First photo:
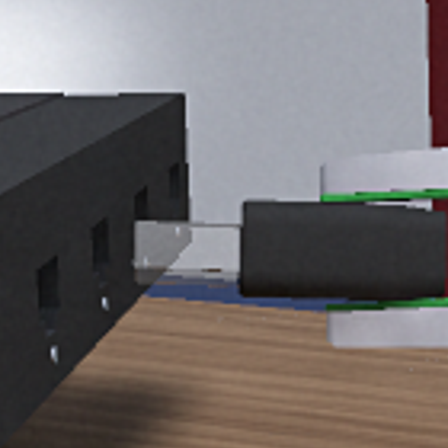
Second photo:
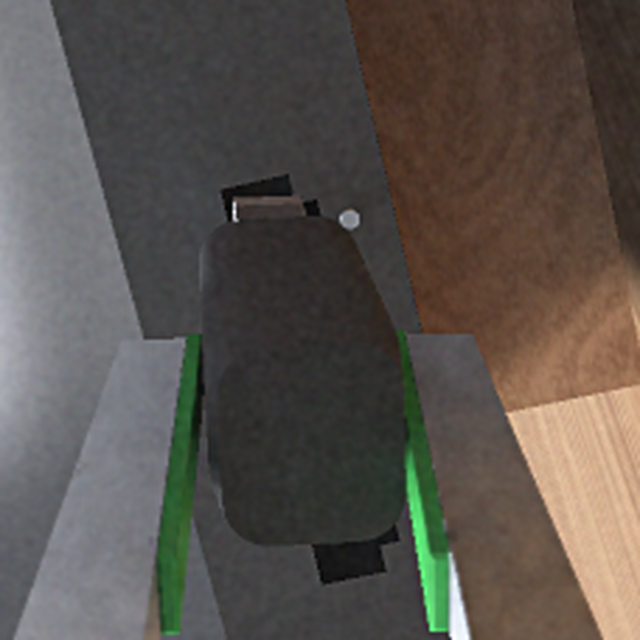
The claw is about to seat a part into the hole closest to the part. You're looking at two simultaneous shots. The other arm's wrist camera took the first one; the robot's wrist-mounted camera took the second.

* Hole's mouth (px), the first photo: (100,246)
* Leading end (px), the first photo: (136,245)
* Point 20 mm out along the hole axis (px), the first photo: (238,243)
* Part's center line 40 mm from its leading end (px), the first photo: (409,254)
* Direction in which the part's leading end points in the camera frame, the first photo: [-0.99, -0.03, -0.15]
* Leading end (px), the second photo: (268,253)
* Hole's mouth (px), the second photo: (268,236)
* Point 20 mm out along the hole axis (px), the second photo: (272,325)
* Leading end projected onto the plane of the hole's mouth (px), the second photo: (267,233)
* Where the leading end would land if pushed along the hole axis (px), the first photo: (101,246)
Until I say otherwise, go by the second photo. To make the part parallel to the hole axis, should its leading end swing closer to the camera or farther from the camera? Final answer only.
Closer
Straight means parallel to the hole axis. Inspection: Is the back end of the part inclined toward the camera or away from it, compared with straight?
The back end is inclined 7.2° toward the camera.
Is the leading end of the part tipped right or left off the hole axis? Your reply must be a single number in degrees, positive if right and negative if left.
-3.1
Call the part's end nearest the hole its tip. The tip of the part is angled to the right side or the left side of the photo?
It is angled to the left side.
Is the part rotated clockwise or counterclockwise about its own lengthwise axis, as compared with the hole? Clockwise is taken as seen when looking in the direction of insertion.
Clockwise
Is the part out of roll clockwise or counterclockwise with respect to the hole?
Clockwise
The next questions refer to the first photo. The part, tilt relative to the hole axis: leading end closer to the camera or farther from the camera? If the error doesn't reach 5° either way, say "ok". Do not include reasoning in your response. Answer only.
Closer
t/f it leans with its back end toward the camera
false
